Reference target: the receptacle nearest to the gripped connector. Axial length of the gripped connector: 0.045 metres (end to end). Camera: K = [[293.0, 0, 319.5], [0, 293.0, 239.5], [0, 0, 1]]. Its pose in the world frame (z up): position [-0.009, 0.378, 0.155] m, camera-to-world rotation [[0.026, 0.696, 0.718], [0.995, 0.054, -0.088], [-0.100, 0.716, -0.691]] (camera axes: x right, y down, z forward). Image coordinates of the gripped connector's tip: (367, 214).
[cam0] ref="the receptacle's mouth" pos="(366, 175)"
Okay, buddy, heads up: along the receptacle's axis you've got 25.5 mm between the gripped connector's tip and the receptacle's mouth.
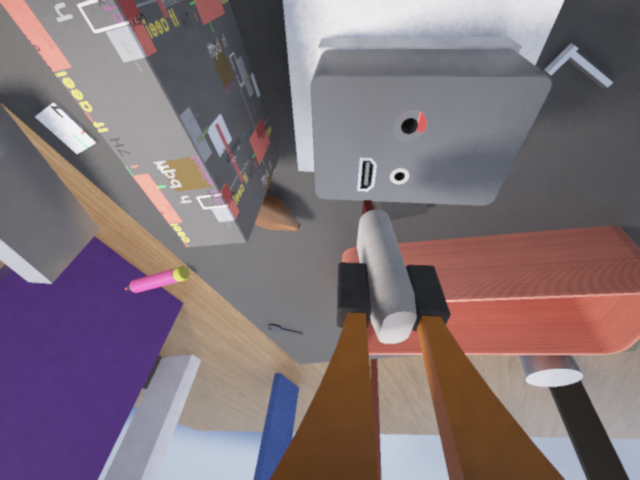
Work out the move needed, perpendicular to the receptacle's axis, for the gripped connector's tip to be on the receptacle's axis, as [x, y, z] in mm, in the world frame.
[0.0, 0.0, 0.0]
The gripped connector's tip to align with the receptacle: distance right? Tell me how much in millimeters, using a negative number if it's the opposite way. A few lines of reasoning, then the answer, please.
Tip at (367, 214), receptacle at (366, 175)
Gap along the axis ≈ 25.5 mm
Pushed straight in, it lands at (366, 175)
Its miss has a component of 0.0 px left
Scale that way ≈ 2.38 px/mm
Offset = 0.0 / 2.38 = 0.0 mm
So: 0.0
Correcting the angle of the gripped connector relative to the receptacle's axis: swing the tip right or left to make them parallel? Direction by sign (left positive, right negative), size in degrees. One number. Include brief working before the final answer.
Tip at (367, 214)
30 mm back along its center line: (384, 281)
If it were straight, that would be at (369, 281)
The difference has a component of 15.6 px right
At about 3.45 px/mm, that's 15.6 / 3.45 = 4.5 mm
Its tail end leans asin(4.5 / 30) = 9° that way, so its tip points left
So: -9
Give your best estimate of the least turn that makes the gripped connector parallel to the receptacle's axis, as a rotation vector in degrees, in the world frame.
[9, 0, 0]
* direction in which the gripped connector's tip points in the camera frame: [-0.05, -0.71, 0.70]
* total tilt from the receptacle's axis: 9°
